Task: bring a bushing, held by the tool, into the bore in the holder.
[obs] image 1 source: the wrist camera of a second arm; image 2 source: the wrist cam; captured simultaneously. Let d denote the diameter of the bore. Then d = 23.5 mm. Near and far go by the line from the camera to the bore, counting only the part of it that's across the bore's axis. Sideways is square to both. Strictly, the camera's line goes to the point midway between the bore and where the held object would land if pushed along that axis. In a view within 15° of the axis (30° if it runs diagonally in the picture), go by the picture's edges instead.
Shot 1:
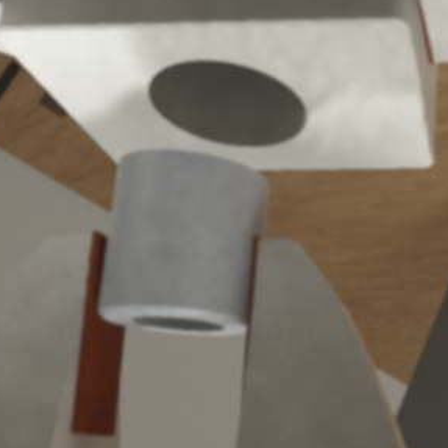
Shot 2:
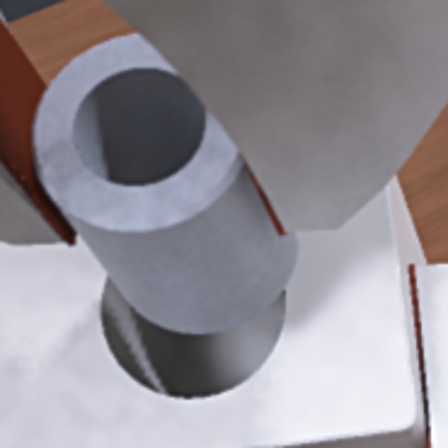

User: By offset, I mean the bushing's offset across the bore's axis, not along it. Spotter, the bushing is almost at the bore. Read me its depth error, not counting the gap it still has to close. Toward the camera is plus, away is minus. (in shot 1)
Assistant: -4.8 mm

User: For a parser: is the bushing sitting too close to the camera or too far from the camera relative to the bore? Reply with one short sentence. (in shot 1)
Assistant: It is too far from the camera.

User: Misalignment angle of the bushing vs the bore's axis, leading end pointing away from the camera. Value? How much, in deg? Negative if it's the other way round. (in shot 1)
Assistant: -8.3

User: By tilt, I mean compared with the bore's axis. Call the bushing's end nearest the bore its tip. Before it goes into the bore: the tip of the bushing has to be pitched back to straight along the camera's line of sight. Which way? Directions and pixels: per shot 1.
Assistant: Away from the lens

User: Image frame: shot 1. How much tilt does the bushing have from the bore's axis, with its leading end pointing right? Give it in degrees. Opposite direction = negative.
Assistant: -1.0
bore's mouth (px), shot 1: [229, 107]
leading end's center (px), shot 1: [196, 176]
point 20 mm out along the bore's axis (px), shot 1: [214, 225]
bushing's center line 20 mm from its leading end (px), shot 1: [181, 304]
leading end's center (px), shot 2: [205, 246]
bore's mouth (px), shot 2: [192, 306]
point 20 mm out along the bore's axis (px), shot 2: [134, 246]
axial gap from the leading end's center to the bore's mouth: 10.3 mm
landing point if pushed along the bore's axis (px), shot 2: [230, 277]
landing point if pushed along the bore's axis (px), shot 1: [204, 118]
